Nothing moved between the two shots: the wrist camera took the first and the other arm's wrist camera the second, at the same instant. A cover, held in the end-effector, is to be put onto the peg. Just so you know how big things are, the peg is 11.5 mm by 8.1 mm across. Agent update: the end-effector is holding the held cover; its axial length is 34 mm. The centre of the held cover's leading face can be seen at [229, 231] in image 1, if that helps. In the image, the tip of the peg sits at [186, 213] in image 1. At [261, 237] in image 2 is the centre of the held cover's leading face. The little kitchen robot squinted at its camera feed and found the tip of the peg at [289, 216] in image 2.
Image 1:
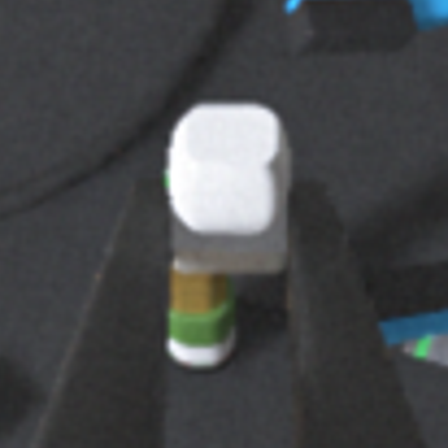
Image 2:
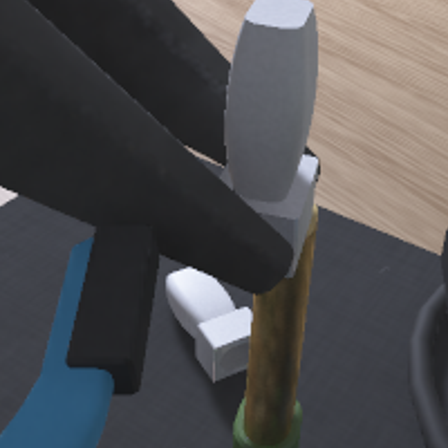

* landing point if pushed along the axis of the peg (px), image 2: [261, 238]

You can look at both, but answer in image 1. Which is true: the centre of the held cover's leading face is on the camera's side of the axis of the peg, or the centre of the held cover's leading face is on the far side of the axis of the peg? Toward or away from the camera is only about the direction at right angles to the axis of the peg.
camera's side

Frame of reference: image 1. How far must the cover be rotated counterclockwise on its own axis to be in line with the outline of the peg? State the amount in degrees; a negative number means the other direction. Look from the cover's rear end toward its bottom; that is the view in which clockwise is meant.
0

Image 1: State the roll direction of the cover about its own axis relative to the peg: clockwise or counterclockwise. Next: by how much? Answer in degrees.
0 deg
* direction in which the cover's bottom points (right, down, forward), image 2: [-0.09, 0.87, 0.48]
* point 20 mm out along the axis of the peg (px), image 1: [181, 160]
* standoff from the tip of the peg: 0.0001 m
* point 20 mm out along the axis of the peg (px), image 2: [301, 96]
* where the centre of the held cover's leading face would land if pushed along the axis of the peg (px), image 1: [229, 232]
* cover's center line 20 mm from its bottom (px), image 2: [271, 113]

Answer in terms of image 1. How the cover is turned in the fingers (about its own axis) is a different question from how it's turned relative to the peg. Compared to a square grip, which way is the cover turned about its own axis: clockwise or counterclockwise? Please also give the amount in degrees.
0 deg
